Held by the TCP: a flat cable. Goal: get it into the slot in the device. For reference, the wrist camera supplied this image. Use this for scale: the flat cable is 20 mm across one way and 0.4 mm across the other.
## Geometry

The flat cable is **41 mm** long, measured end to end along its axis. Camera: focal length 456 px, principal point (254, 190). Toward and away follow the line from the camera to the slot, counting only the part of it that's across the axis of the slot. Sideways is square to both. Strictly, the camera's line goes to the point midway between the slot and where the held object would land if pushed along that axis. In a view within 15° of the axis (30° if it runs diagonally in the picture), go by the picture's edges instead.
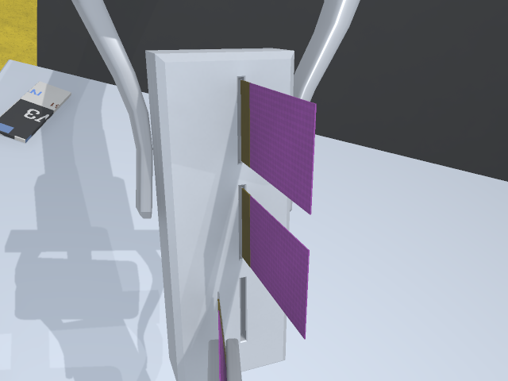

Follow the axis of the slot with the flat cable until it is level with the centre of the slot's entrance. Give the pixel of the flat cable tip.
(218, 316)
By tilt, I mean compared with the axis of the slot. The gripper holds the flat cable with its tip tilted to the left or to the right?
The tip is tilted to the right.
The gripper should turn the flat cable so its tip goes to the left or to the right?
So the tip goes to the left.
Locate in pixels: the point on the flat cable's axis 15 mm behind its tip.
(223, 357)
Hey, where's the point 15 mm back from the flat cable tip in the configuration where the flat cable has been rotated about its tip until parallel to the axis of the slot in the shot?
(240, 360)
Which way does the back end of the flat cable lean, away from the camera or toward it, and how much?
Toward the camera, 12 degrees.
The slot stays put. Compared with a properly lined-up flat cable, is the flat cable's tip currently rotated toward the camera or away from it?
The tip is rotated 12° away from the camera.
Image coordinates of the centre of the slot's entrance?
(243, 310)
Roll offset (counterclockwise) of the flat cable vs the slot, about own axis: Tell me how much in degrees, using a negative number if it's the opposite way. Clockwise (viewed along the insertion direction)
4
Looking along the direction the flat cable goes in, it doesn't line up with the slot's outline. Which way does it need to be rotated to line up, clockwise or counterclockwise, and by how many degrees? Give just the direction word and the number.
clockwise 4
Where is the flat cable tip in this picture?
(222, 325)
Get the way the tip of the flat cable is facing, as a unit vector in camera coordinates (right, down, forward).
[-0.08, -0.24, 0.97]
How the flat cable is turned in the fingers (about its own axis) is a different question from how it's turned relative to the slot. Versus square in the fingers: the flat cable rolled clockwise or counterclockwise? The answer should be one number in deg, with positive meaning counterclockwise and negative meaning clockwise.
4
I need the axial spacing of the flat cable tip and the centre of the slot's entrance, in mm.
3.9 mm
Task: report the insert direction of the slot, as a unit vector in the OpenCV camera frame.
[-0.36, -0.32, 0.88]
